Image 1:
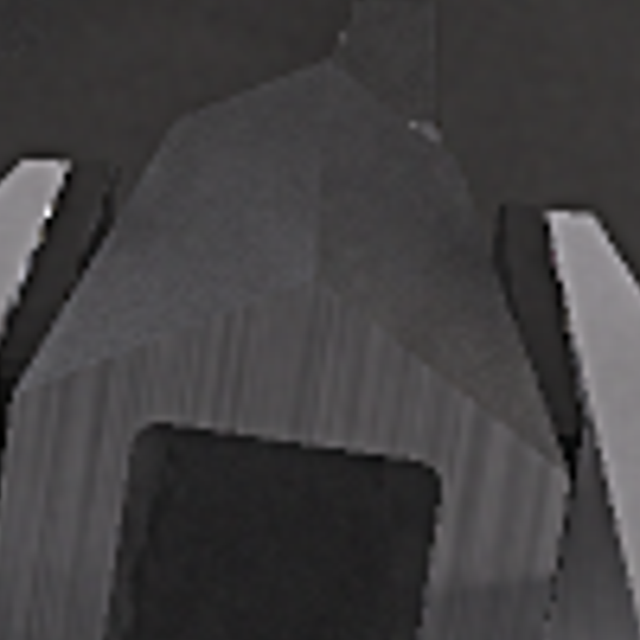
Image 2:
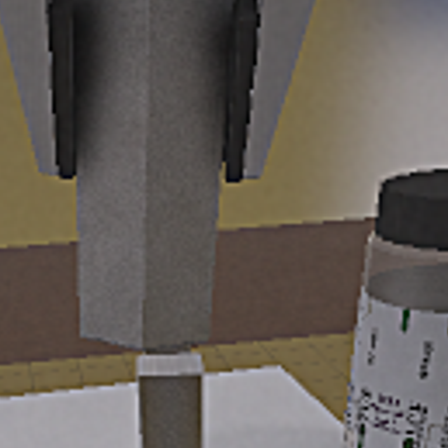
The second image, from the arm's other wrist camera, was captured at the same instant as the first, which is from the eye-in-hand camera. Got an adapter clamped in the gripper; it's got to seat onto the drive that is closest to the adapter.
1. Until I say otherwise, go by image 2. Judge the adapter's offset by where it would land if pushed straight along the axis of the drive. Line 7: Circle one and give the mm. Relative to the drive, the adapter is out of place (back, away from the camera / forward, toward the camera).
Forward, toward the camera, 1.0 mm

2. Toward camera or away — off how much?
1.0 mm toward the camera.
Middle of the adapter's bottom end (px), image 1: (304, 218)
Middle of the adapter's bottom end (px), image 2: (146, 329)
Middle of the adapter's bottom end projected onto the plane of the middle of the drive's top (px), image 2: (147, 367)
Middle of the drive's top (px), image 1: (362, 188)

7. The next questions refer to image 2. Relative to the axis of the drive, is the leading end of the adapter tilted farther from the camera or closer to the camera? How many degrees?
0°
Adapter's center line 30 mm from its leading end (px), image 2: (152, 57)
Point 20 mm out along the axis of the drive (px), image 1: (343, 274)
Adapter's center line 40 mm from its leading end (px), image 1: (277, 499)
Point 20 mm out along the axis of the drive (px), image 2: (166, 206)
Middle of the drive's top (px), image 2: (169, 364)

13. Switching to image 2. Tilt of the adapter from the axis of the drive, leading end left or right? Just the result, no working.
Left

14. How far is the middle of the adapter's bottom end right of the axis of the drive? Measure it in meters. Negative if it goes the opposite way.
-0.0033

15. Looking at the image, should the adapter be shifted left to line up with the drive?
No
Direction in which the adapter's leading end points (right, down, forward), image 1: [0.02, -0.07, 1.00]
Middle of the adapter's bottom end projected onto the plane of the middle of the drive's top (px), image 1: (311, 198)

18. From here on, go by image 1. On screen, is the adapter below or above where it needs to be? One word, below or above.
below
